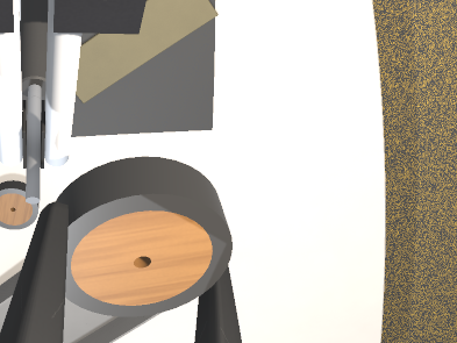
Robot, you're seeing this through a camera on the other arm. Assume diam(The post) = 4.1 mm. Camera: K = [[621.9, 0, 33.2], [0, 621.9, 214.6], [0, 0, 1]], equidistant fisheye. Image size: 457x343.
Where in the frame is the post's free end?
(32, 200)

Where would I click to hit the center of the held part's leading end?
(135, 222)

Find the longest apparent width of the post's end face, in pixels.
14

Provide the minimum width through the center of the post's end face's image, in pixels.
7

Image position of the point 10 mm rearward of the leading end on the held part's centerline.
(140, 249)

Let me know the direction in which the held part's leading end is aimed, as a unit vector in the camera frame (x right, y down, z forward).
[-0.02, -0.70, 0.71]

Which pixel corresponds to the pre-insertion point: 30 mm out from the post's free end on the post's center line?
(31, 300)

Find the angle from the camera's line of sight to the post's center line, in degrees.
62

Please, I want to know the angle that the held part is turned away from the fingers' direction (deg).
28

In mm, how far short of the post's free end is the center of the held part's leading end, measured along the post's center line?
9.4 mm

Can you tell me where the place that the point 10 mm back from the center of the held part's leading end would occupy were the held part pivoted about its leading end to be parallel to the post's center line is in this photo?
(137, 256)

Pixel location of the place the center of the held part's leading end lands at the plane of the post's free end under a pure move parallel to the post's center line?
(133, 192)

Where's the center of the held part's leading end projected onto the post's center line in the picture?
(32, 230)

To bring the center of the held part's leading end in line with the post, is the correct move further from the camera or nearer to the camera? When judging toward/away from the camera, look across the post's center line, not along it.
Further

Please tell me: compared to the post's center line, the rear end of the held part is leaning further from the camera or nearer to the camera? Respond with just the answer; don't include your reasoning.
Nearer

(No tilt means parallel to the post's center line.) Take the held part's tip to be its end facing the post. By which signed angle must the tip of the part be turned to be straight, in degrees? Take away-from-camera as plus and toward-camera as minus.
-18°

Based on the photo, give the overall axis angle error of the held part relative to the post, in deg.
19
